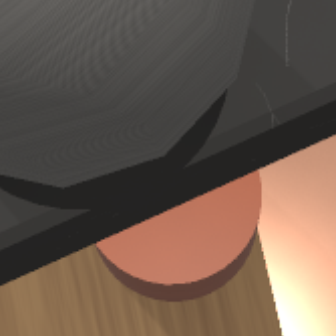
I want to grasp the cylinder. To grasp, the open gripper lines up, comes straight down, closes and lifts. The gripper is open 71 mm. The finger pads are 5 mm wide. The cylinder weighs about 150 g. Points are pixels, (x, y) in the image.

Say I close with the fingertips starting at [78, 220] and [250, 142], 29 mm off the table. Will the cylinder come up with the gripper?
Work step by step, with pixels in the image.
Way in: clear.
The fingers overlap it by 20 mm from their tips.
Width at the pads: 63 mm
Once gripped, the pads press on it about 15° from head-on.
Weight: about 150 g
Center of mass: [173, 207], 10 mm horizontally from the middle of where it's gripped
The pads can hold that.
Answer: Yes.
